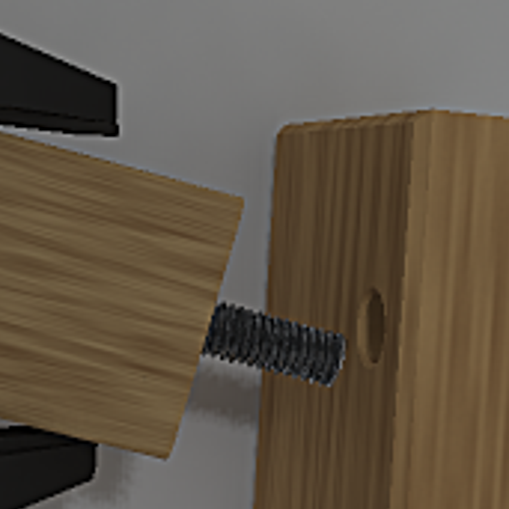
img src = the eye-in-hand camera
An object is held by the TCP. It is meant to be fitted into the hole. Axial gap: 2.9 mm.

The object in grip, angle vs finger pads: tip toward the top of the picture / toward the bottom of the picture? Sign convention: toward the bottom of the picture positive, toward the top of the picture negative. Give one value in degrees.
12.7
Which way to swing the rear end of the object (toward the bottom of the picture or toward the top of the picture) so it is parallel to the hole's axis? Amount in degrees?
13.0° down
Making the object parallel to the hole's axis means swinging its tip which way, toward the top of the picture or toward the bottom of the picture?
Up
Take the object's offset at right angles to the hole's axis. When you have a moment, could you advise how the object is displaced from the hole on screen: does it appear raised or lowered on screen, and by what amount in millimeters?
Lowered, 3.6 mm
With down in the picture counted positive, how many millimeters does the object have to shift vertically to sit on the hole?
-3.6 mm
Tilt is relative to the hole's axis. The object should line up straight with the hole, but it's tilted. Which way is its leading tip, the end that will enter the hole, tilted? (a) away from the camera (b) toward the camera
b
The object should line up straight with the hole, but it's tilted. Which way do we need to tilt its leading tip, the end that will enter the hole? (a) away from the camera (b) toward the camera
a
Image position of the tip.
(336, 361)
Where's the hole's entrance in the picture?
(370, 328)
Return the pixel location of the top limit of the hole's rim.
(372, 293)
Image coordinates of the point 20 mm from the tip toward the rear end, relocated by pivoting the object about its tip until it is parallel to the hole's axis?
(141, 355)
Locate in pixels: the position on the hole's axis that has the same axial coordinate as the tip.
(344, 327)
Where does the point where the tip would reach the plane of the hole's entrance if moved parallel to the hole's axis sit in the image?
(363, 361)
